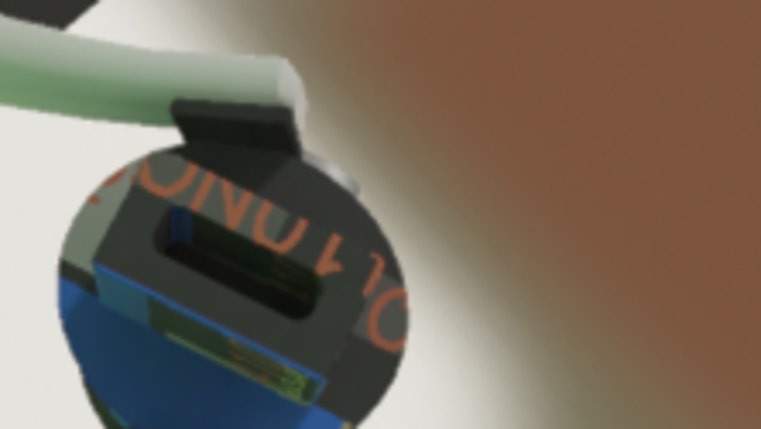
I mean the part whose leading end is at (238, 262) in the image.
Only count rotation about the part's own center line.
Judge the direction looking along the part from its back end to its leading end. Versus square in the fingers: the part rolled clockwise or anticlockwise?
anticlockwise
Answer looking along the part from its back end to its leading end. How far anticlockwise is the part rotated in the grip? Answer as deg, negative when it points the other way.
+19
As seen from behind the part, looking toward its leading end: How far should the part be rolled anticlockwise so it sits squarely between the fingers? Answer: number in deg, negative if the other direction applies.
-19
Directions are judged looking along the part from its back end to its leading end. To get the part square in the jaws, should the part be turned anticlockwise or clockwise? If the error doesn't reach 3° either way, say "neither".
clockwise
